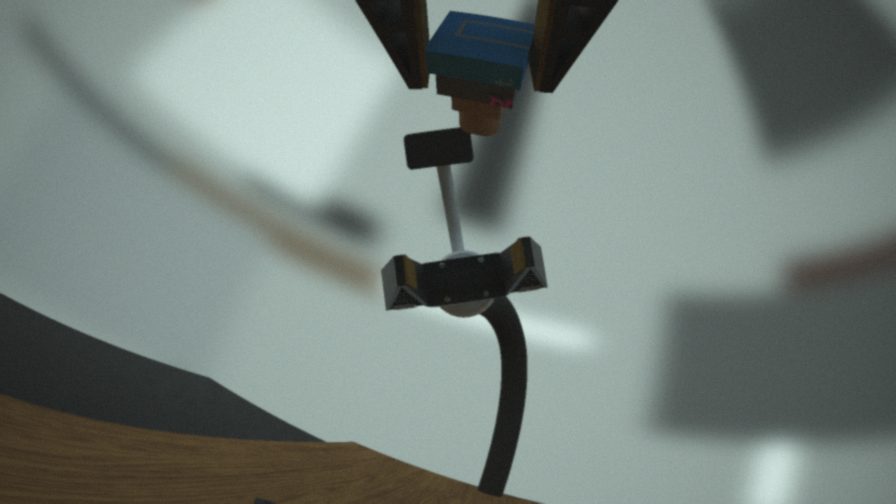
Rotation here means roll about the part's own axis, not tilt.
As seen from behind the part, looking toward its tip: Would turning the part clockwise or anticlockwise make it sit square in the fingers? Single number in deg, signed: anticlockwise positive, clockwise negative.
+15
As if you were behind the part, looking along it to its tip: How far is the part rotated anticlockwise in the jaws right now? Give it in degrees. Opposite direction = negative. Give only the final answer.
-15
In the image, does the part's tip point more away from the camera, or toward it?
Away
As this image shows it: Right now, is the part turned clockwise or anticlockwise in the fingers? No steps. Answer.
Clockwise
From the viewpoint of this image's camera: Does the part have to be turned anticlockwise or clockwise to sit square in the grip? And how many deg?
Anticlockwise, 15 deg
